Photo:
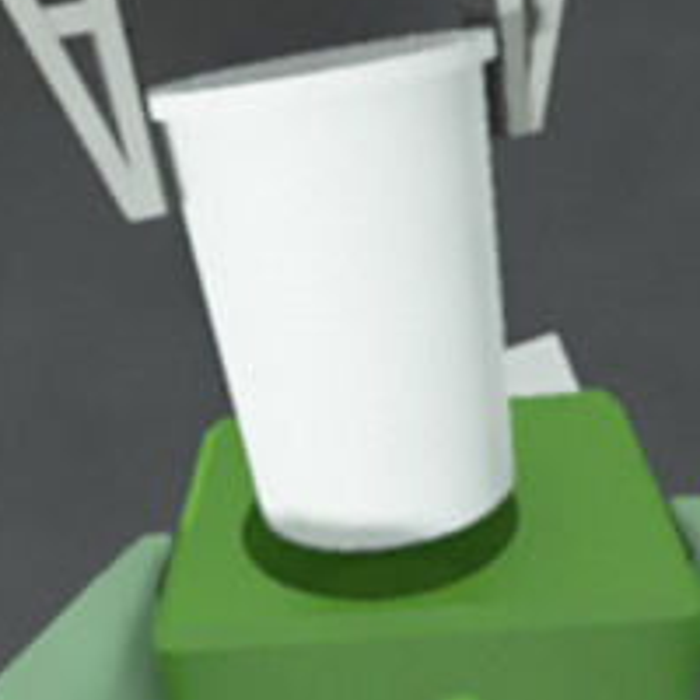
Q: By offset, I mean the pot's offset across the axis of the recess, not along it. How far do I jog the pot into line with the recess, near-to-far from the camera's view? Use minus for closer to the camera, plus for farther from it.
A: +1.6 mm
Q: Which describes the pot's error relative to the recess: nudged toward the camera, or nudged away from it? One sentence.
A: It's nudged toward the camera.
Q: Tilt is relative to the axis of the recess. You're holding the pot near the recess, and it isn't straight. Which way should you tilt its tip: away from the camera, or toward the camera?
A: away
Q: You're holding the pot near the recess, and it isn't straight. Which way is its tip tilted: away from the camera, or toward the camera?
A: toward
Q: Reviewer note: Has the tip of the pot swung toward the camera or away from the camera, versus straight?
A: The tip has swung 6° toward the camera.
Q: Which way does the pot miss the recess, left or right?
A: right
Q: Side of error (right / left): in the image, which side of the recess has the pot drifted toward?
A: Right
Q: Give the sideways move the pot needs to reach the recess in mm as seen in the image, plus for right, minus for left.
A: -1.4 mm
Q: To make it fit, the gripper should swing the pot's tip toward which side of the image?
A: Left
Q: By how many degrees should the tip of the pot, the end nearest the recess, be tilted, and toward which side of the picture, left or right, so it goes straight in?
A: 4° to the left
